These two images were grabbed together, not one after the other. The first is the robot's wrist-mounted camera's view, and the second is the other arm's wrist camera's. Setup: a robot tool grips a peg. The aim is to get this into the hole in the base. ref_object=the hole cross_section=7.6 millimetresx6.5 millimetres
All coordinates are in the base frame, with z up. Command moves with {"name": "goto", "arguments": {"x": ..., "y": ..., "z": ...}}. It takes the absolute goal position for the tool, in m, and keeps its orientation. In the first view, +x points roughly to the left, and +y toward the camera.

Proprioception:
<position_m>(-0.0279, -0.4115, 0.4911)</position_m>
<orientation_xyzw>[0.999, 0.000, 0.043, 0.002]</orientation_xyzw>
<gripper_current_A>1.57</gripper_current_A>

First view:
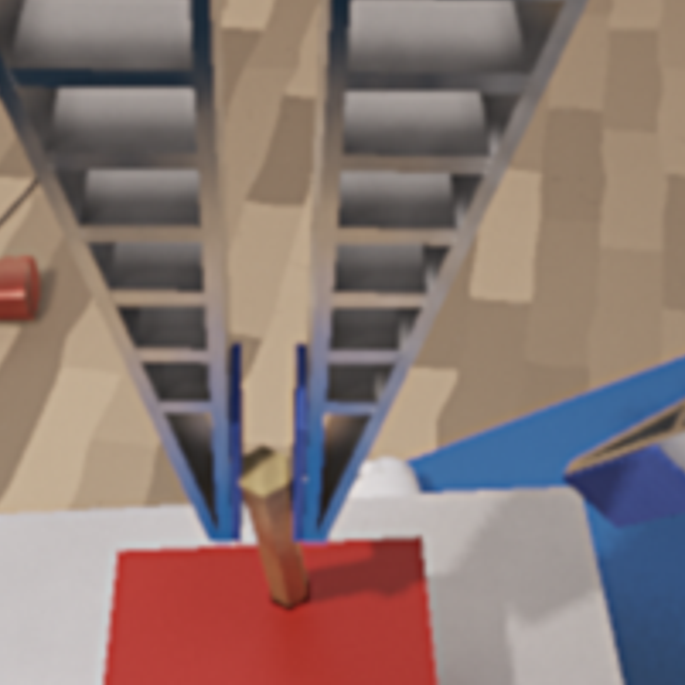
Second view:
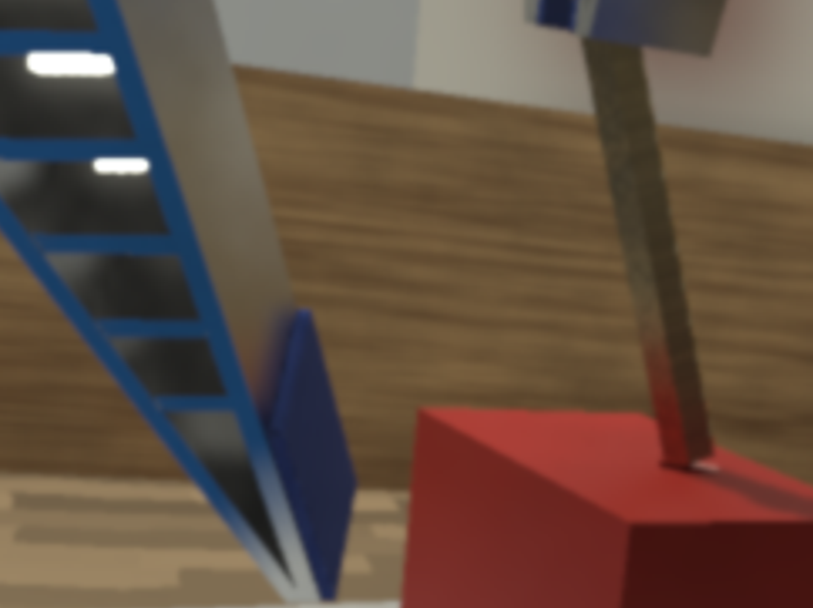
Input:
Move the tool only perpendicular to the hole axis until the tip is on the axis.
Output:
{"name": "goto", "arguments": {"x": -0.0279, "y": -0.4117, "z": 0.4911}}

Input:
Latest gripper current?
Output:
1.57 A
